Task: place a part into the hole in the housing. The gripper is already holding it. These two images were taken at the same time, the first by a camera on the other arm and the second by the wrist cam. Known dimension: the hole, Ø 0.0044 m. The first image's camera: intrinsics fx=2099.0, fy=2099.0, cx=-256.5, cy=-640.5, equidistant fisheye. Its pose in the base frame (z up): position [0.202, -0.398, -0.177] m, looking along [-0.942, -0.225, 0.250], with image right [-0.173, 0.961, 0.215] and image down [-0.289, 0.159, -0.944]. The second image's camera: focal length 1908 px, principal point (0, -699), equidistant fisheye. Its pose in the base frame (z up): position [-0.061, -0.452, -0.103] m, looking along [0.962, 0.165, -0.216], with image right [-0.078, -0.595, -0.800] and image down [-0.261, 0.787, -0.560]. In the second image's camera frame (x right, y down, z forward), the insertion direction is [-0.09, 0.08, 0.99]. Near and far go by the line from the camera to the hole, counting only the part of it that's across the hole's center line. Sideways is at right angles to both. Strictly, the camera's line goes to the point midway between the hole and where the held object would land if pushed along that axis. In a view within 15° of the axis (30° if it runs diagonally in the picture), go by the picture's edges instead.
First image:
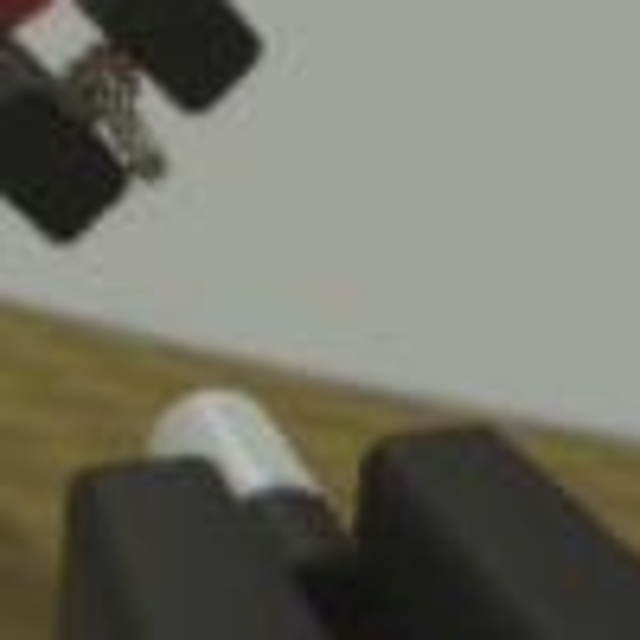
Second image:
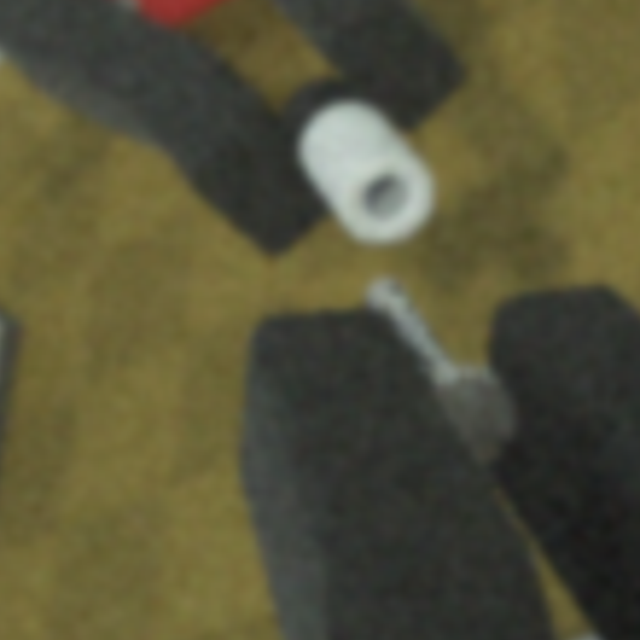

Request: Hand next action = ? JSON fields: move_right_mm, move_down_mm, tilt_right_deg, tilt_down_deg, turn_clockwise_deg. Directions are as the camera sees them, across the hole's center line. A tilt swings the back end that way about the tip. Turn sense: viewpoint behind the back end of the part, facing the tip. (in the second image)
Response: {"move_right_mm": 9.1, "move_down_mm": 4.9, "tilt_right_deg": 3, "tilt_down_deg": 1, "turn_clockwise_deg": 0}
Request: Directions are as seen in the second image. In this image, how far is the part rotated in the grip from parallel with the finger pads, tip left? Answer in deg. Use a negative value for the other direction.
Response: -3.0
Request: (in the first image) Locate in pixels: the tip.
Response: (151, 167)
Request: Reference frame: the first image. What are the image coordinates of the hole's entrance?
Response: (206, 444)
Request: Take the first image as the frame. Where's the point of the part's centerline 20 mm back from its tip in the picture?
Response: (98, 83)
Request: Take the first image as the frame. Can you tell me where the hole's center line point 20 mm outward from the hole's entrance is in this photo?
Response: (134, 330)
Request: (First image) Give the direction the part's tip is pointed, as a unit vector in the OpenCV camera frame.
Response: [0.04, 0.00, -1.00]
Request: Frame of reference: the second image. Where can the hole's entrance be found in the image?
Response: (388, 200)
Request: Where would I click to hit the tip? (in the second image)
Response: (384, 296)
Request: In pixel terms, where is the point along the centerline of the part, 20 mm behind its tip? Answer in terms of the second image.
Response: (457, 418)
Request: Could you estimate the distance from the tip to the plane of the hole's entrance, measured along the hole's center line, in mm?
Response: 29.3 mm
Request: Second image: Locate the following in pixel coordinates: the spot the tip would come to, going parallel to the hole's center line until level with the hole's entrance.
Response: (289, 158)
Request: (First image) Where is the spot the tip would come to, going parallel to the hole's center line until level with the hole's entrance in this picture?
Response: (263, 307)
